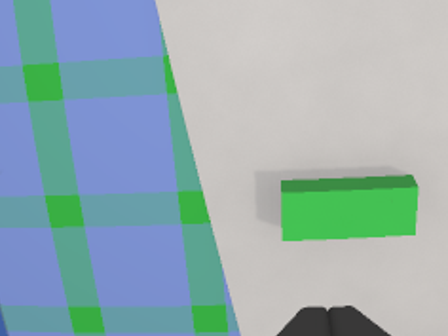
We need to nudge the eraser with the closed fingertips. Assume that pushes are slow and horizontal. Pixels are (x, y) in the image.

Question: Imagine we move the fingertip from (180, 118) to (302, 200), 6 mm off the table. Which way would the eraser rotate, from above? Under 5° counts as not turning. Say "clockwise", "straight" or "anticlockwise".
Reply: anticlockwise
